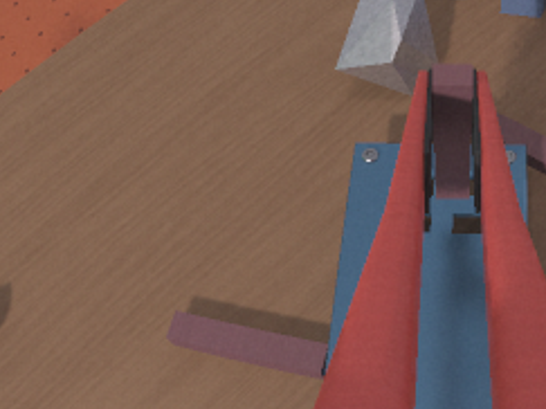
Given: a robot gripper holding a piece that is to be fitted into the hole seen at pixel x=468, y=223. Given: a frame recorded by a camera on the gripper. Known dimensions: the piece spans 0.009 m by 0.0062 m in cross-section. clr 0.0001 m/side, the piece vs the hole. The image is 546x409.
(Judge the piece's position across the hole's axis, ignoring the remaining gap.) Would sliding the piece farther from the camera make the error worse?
Yes

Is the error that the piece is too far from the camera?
Yes

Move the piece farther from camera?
No

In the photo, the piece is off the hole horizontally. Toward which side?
The left side

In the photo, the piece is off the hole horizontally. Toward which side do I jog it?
The right side

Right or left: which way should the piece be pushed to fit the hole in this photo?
It should be pushed to the right.

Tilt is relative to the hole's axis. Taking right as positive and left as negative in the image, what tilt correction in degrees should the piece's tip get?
2.9°
